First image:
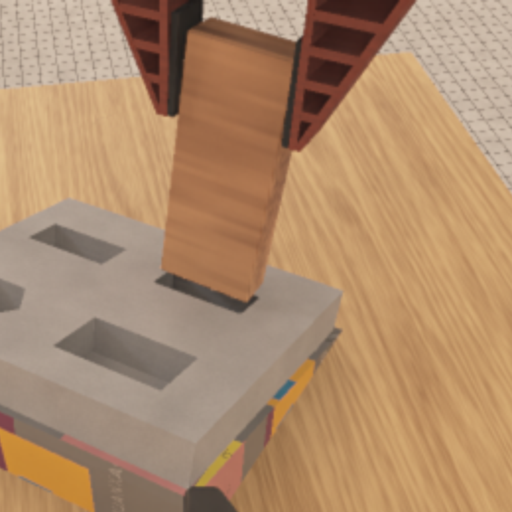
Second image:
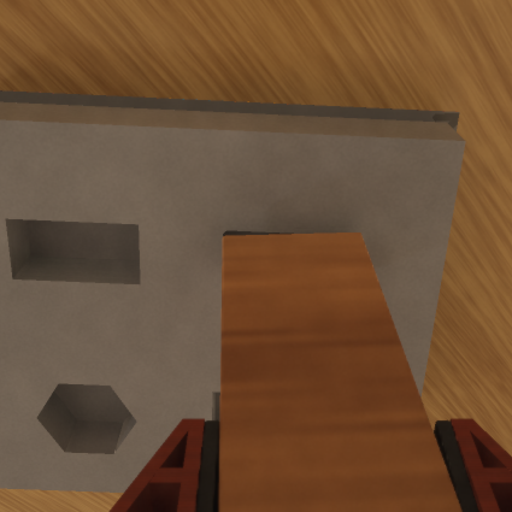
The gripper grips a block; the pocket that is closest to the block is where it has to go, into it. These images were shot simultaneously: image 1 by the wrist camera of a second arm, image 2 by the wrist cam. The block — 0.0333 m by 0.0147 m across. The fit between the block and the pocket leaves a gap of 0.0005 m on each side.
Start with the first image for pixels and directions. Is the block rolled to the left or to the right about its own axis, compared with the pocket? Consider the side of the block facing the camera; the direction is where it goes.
right
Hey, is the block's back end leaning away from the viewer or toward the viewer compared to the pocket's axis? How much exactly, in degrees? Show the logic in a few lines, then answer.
If it were straight, the block would be seen about 64° from end-on
It's seen about 57° from end-on
Its back end leans 64 - 57 = 7° toward the viewer, so its tip points away from the viewer
Answer: 7° toward
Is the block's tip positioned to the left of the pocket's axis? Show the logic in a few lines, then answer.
Tip at (211, 277), pocket at (206, 289)
Gap along the axis ≈ 3.5 mm
Pushed straight in, it lands at (210, 286)
Its miss has a component of 3.1 px to the right
Scale that way ≈ 2.87 px/mm
Offset = 3.1 / 2.87 = 1.1 mm
Answer: no
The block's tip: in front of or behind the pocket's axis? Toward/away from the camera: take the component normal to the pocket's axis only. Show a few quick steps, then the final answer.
The first image: tip at (211, 277), pocket at (206, 289)
The second image: tip at (291, 257), pocket at (290, 261)
Let g be the gap along the axis, d the offset away from the first image's camera, and s the offset to the right in the first image
s ≈ 1.1 mm
In the first image it looks 4.4 mm out along the axis: 0.9 g + 0.45 d = 4.4
In the second image it looks -0.9 mm out along the axis: 0.48 g - 0.85 d - 0.24 s = -0.9
Solving: g = 3.5 mm, d = 2.7 mm
Answer: behind
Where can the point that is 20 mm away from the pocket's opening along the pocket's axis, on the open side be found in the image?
(214, 234)
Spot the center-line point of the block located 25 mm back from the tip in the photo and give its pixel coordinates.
(222, 211)
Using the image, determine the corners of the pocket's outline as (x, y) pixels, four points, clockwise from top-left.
(152, 282), (174, 266), (260, 297), (240, 314)
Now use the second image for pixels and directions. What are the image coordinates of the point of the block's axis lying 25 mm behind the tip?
(302, 325)
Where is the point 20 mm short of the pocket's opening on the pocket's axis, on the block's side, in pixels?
(294, 304)
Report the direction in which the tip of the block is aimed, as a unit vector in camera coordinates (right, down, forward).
[-0.05, -0.46, 0.88]
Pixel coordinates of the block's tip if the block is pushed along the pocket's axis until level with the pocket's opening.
(290, 250)
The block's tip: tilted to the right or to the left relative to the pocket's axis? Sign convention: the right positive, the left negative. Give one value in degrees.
-3
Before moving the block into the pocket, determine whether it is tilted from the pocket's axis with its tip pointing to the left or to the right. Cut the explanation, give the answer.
left
